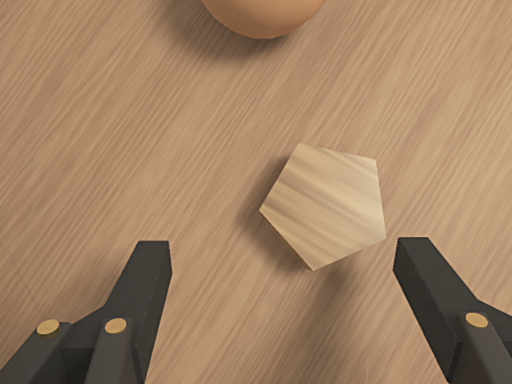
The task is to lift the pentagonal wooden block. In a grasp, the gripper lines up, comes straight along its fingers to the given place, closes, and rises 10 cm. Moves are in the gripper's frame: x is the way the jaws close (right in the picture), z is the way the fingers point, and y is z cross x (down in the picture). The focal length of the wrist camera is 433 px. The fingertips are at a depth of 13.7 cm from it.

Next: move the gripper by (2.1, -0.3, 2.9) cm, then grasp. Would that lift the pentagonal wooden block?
Yes.

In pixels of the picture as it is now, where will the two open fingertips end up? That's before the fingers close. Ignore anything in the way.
(239, 205) and (428, 203)

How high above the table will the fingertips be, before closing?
1.1 cm

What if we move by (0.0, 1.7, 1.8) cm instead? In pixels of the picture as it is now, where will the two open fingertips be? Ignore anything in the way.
(182, 267) and (374, 264)

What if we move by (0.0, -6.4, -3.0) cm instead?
(112, 68) and (491, 65)

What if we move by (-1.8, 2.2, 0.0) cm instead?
(122, 311) and (332, 308)
